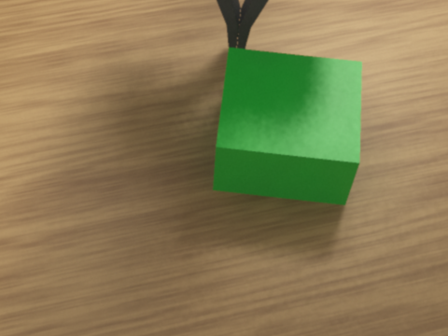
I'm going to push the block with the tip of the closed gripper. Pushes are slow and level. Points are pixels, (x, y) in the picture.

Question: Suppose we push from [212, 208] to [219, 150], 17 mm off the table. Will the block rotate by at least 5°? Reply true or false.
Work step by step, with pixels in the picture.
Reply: In the picture, it goes mostly up.
The center of mass is at [286, 126].
The push's line passes left of the center of mass.
Pushing up, left of the center of mass, turns it clockwise.
Answer: true
